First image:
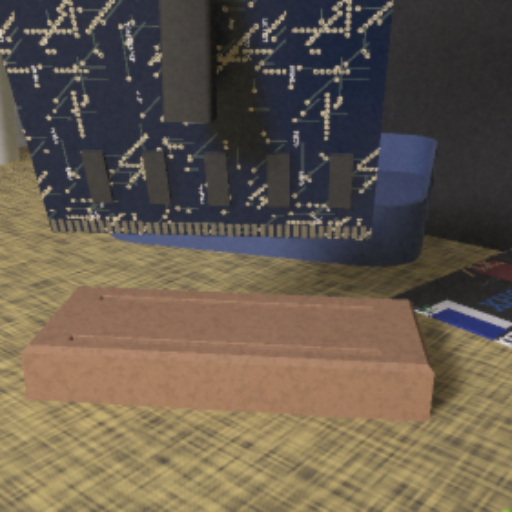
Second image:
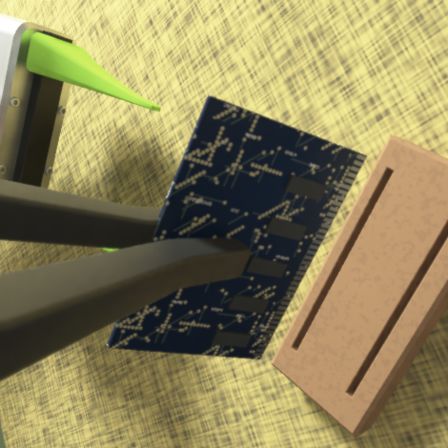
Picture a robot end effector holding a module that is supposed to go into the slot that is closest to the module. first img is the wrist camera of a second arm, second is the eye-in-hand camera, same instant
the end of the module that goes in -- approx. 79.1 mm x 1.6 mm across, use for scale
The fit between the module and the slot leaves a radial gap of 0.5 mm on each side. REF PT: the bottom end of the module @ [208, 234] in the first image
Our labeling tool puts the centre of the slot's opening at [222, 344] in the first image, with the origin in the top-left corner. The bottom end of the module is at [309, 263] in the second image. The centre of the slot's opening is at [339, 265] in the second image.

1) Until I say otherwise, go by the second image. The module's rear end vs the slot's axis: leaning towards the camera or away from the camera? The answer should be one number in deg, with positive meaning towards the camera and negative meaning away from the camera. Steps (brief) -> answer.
Leading end at [309, 263]
50 mm back along its center line: [179, 236]
If it were straight, that would be at [211, 271]
The difference has a component of 36.8 px away from the camera
At about 2.73 px/mm, that's 36.8 / 2.73 = 13.5 mm
Its rear end leans asin(13.5 / 50) = 16° that way, so its leading end points towards the camera
=> -16
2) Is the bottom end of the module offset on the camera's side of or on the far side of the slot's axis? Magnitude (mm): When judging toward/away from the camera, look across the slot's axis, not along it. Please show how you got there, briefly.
The second image: leading end at [309, 263], slot at [339, 265]
The first image: leading end at [208, 234], slot at [222, 344]
Let g be the gap along the axis, d the offset away from the second image's camera, and s the offset downward in the second image
s ≈ -1.4 mm
In the second image it looks 9.5 mm out along the axis: 0.45 g + 0.89 d + 0.01 s = 9.5
In the first image it looks 27.1 mm out along the axis: 0.89 g - 0.4 d + 0.22 s = 27.1
Solving: g = 29.0 mm, d = -4.0 mm
=> 4.0 mm to the camera's side
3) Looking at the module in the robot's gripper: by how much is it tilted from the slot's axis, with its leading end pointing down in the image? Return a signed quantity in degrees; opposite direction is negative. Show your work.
Leading end at [309, 263]
50 mm back along its center line: [179, 236]
If it were straight, that would be at [211, 271]
The difference has a component of 39.5 px up in the image
At about 3.68 px/mm, that's 39.5 / 3.68 = 10.7 mm
Its rear end leans asin(10.7 / 50) = 12° that way, so its leading end points down in the image
=> +12
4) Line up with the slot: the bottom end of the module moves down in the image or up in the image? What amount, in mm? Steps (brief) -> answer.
Leading end at [309, 263], slot at [339, 265]
Gap along the axis ≈ 28.9 mm
Pushed straight in, it lands at [348, 260]
Its miss has a component of 3.7 px up in the image
Scale that way ≈ 2.67 px/mm
Offset = 3.7 / 2.67 = 1.4 mm
=> 1.4 mm down
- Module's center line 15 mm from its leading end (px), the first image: [203, 183]
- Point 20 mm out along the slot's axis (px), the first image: [221, 272]
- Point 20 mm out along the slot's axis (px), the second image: [312, 267]
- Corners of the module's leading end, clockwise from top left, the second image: [361, 159], [365, 161], [262, 355], [260, 352]
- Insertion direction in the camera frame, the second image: [0.66, 0.01, 0.75]
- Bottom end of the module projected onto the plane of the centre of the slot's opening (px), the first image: [210, 340]
